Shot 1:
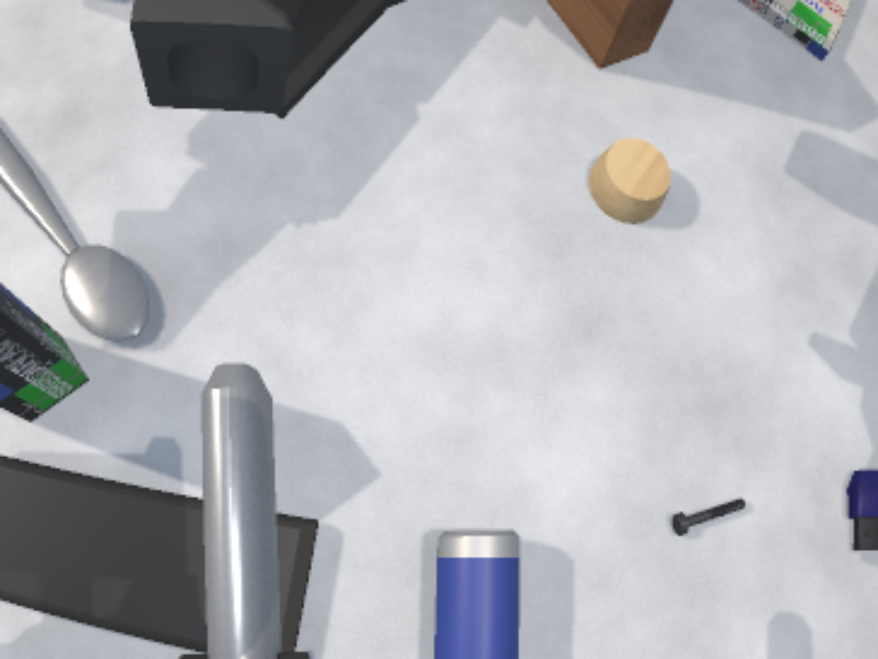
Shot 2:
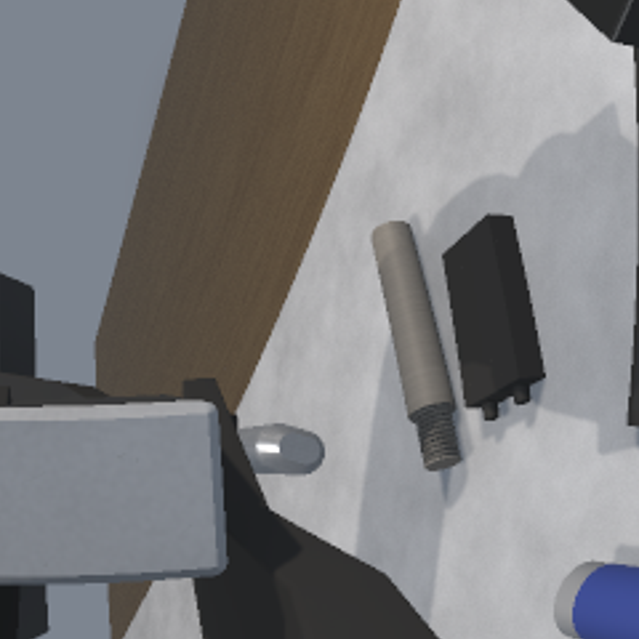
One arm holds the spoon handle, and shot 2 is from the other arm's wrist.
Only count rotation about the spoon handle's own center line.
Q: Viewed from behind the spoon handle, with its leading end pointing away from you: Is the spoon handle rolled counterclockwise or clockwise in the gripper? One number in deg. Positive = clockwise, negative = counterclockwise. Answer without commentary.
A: -22
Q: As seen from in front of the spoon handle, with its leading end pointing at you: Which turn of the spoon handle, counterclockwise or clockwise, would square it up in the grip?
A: Counterclockwise
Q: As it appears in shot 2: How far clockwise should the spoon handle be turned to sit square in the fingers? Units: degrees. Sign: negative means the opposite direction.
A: -22
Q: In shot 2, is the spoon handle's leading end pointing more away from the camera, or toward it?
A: Toward
